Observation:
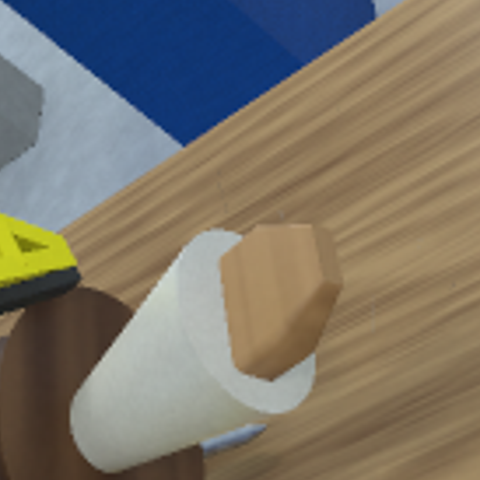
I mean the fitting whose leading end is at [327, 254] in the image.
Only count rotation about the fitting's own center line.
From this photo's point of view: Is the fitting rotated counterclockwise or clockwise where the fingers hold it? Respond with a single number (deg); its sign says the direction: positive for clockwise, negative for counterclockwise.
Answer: 31

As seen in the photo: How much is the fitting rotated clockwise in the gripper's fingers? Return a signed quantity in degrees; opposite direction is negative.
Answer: 31
